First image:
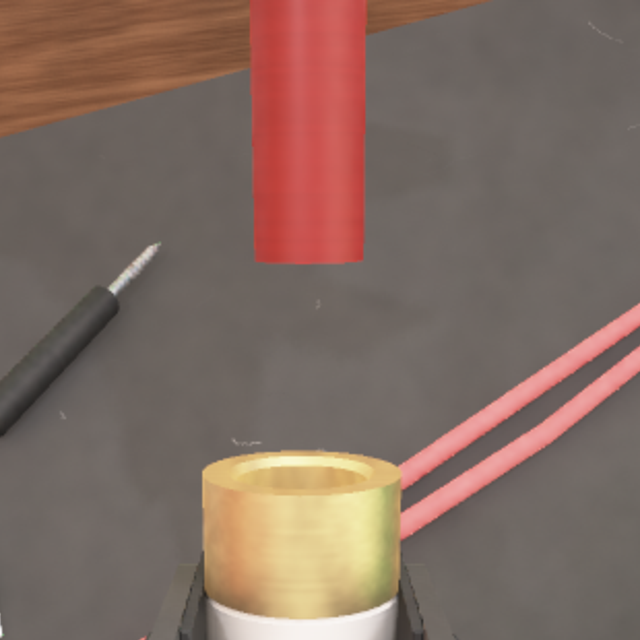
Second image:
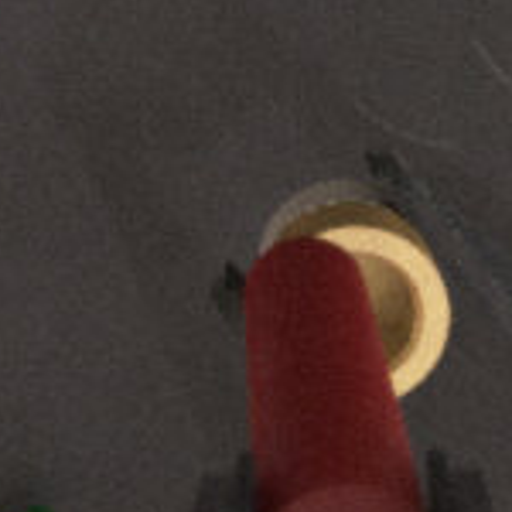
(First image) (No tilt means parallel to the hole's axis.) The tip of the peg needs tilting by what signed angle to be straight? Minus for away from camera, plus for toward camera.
+2°

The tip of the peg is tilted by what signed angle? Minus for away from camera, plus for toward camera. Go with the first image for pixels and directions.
-2°

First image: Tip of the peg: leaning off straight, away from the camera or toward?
Away

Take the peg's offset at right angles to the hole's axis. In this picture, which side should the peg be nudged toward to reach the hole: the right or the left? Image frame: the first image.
It should be nudged toward the left.

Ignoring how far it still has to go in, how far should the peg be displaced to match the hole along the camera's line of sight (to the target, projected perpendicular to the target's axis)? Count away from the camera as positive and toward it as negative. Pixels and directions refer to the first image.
-11.1 mm
